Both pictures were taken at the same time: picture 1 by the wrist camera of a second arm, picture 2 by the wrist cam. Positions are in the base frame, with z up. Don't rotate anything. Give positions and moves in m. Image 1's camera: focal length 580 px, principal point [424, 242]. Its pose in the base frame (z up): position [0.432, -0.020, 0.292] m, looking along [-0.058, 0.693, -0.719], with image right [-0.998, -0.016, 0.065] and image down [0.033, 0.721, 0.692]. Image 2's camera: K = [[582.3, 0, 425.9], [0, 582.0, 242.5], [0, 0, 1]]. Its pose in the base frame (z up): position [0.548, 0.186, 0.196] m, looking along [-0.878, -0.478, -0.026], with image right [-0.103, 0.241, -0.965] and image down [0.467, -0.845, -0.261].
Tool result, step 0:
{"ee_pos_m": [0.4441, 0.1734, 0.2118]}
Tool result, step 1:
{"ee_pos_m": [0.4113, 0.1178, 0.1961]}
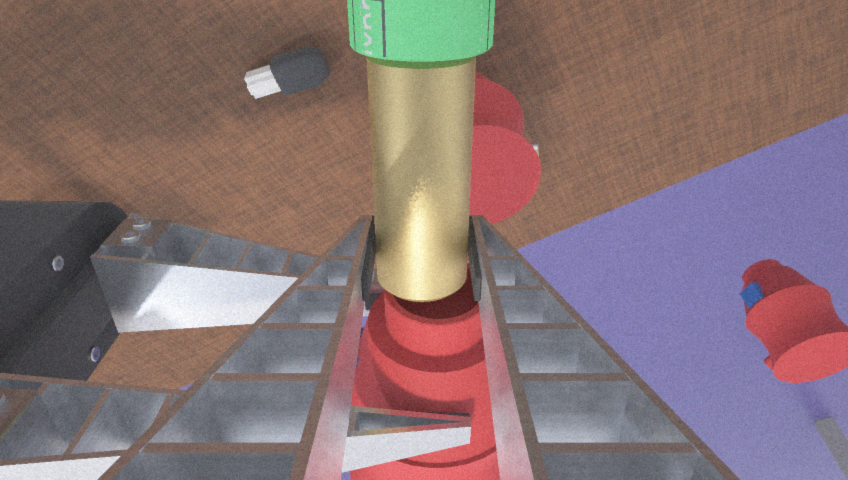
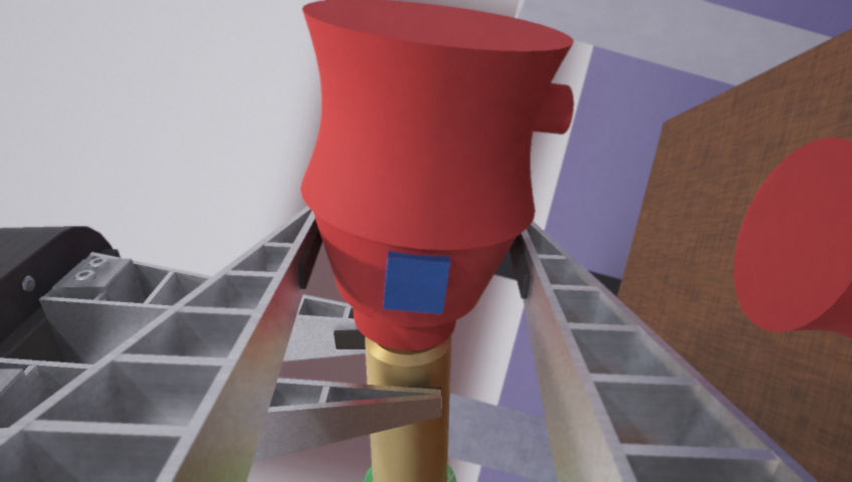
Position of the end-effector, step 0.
[0.4441, 0.1734, 0.2118]
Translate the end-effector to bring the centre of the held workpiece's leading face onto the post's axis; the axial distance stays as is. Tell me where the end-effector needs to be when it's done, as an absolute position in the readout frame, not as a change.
[0.4152, 0.1182, 0.1947]
